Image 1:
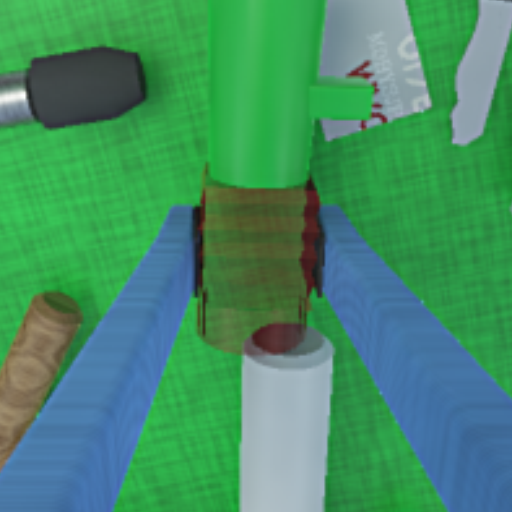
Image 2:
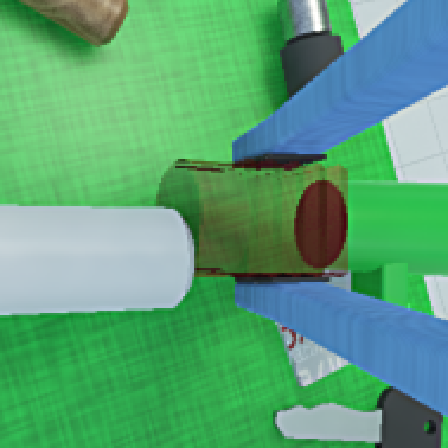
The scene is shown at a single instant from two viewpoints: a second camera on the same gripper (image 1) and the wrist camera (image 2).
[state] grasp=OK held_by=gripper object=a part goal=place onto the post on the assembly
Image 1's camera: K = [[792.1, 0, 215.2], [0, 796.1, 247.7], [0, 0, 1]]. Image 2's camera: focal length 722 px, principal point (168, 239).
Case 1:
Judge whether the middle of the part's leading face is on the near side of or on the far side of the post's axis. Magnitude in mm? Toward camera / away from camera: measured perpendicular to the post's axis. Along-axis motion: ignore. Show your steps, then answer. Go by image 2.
Image 2: leading end at (176, 218), post at (178, 257)
Image 1: leading end at (250, 331), post at (288, 338)
Let g be the gap along the axis, d the offset away from image 2's camera, and s the offset downward in image 2
s ≈ -7.8 mm
In image 2 it looks -0.3 mm out along the axis: 0.92 g - 0.4 d - 0.01 s = -0.3
In image 1 it looks 1.1 mm out along the axis: 0.88 g + 0.46 d + 0.07 s = 1.1
Solving: g = 0.6 mm, d = 2.4 mm
=> Far side, 2.4 mm
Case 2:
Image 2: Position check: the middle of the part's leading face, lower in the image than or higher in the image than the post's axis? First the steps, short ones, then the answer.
Leading end at (176, 218), post at (178, 257)
Gap along the axis ≈ 0.6 mm
Pushed straight on, it lands at (173, 218)
Its miss has a component of 39.7 px toward the top of the picture
Scale that way ≈ 5.12 px/mm
Offset = 39.7 / 5.12 = 7.8 mm
=> Higher
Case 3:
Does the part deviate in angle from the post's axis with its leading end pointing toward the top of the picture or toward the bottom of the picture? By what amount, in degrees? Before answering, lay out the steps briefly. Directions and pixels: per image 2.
Leading end at (176, 218)
50 mm back along its center line: (377, 226)
If it were straight, that would be at (382, 220)
The difference has a component of 6.5 px toward the bottom of the picture
At about 4.45 px/mm, that's 6.5 / 4.45 = 1.5 mm
Its rear end leans asin(1.5 / 50) = 2° that way, so its leading end points toward the top of the picture
=> Up, 2°
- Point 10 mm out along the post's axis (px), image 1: (289, 295)
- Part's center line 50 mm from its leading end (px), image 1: (262, 94)
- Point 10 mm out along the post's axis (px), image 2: (224, 257)
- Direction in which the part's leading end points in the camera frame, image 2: [-0.91, -0.03, -0.41]
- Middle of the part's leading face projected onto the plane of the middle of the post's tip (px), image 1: (250, 333)
